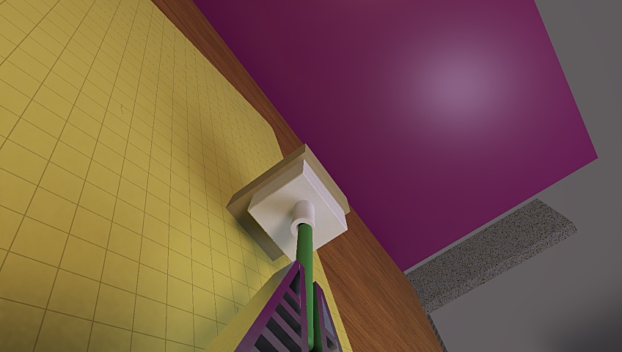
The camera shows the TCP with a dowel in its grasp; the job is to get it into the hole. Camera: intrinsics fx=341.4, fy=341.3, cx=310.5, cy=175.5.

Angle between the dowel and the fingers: 0°
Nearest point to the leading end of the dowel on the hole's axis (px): (301, 243)
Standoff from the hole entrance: 13.0 mm
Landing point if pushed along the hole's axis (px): (305, 216)
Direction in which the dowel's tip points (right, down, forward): [0.00, -0.32, 0.95]
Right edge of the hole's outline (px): (309, 229)
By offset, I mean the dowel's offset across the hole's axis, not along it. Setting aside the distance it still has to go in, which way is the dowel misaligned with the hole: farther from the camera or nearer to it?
Nearer
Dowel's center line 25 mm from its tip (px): (304, 262)
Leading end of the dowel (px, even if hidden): (305, 229)
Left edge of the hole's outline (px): (295, 228)
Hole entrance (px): (302, 228)
